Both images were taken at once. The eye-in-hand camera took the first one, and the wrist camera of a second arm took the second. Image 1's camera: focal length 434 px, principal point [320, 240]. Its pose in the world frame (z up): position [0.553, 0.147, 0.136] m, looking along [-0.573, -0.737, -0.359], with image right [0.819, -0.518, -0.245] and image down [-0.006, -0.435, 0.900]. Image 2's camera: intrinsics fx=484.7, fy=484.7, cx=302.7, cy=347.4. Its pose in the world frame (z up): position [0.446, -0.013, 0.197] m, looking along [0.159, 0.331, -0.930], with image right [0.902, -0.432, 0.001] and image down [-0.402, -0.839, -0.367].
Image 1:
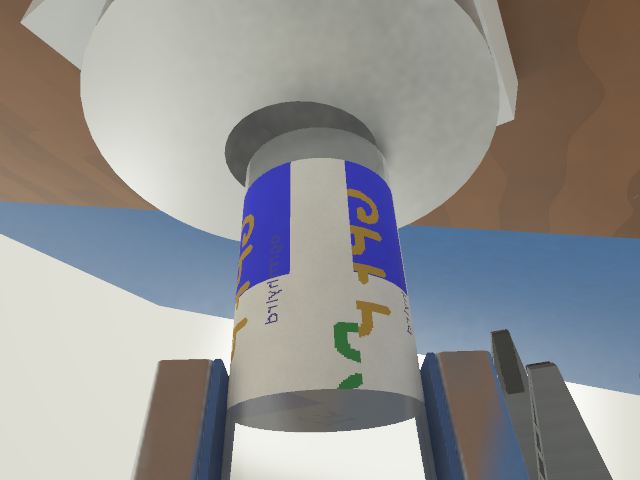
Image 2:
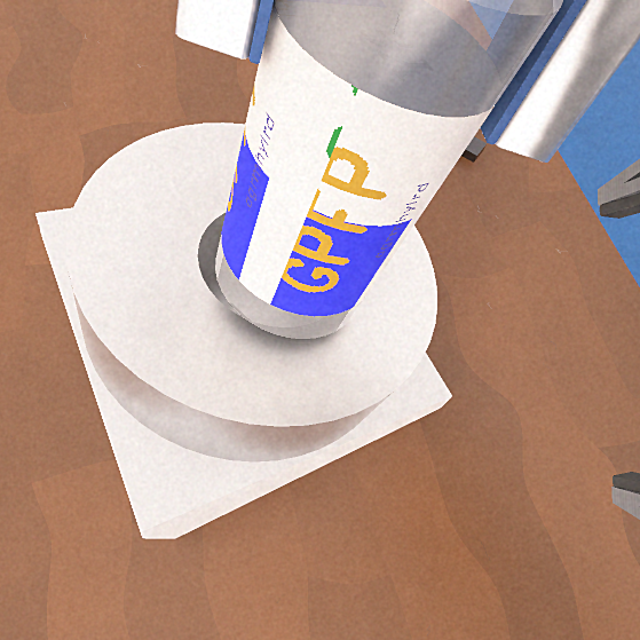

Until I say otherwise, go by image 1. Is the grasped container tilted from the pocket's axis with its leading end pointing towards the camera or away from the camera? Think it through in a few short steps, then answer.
If it were straight, the grasped container would be seen about 51° from end-on
It's seen about 48° from end-on
Its rear end leans 51 - 48 = 3° towards the camera, so its leading end points away from the camera
So: away

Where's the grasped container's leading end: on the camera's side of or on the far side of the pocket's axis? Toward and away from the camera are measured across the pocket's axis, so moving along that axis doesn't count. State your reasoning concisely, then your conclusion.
Image 1: leading end at [317, 176], pocket at [302, 161]
Image 2: leading end at [288, 279], pocket at [274, 262]
Let g be the gap along the axis, d the offset away from image 1's camera, and s the offset to the right in image 1
s ≈ 4.8 mm
In image 1 it looks 4.7 mm out along the axis: 0.75 g + 0.66 d - 0.02 s = 4.7
In image 2 it looks -3.4 mm out along the axis: 0.65 g - 0.75 d + 0.1 s = -3.4
Solving: g = 1.0 mm, d = 6.1 mm
So: far side
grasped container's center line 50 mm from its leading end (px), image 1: [322, 324]
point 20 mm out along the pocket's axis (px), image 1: [301, 215]
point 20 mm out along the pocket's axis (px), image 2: [290, 217]
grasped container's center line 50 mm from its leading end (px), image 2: [349, 138]
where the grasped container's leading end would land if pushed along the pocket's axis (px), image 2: [287, 281]
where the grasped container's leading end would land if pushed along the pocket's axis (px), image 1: [317, 173]

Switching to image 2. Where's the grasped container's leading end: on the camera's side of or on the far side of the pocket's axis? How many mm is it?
camera's side, 5.2 mm

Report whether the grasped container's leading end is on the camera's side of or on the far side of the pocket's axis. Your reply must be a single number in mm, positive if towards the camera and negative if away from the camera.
5.2
